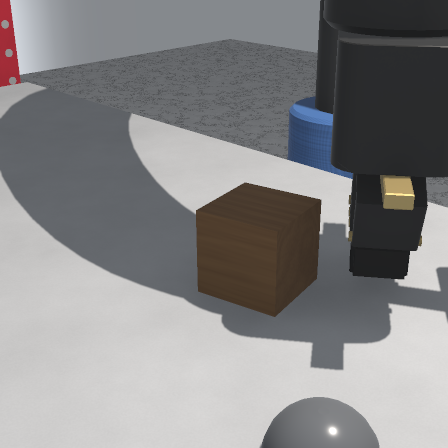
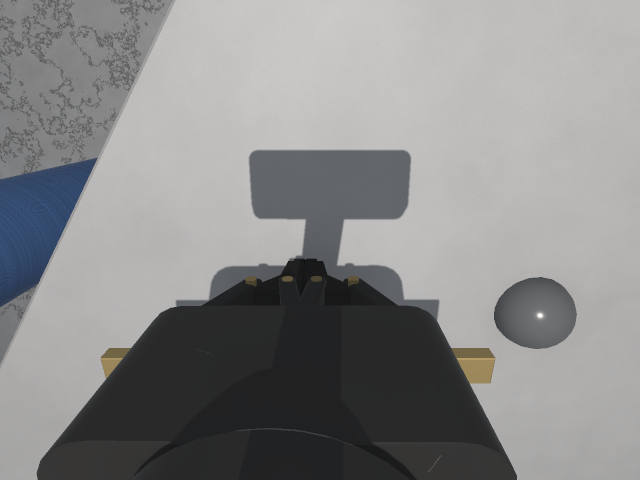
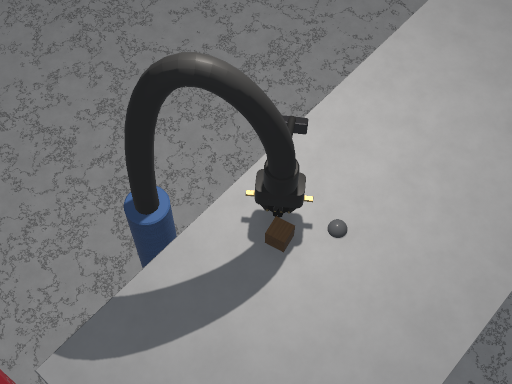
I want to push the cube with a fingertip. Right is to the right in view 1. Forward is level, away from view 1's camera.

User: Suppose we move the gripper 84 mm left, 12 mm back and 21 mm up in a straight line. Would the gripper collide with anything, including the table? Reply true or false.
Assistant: true
